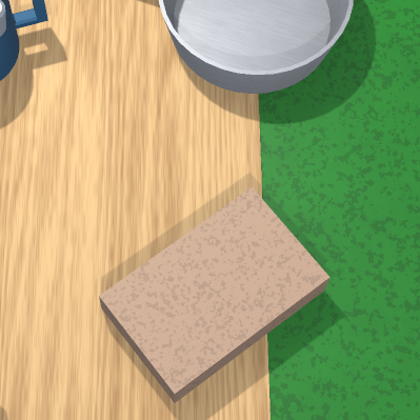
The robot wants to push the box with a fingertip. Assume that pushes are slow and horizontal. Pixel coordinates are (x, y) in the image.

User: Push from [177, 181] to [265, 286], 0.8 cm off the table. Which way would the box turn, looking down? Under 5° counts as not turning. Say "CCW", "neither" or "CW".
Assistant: CW
